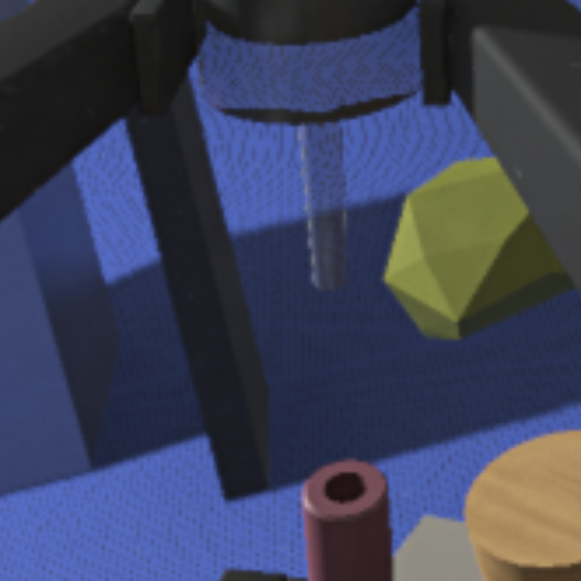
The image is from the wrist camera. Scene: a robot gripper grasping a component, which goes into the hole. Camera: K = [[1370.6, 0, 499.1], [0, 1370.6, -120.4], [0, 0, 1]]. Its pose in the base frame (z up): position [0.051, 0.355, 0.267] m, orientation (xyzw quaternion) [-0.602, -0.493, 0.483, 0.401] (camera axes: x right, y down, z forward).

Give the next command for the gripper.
It's lined up and straight, so push it straight in.

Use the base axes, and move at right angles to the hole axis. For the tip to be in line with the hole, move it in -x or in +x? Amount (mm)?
0 mm

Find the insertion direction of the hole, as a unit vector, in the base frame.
[-0.06, -0.16, -0.99]

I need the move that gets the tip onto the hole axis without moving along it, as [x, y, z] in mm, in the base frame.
[0.0, 0.0, 0.0]
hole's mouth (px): (345, 487)
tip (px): (331, 281)
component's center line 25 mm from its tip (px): (315, 55)
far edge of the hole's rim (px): (344, 472)
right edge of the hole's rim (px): (367, 484)
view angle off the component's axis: 59°
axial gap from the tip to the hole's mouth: 25 mm
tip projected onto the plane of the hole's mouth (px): (345, 487)
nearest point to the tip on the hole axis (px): (331, 281)
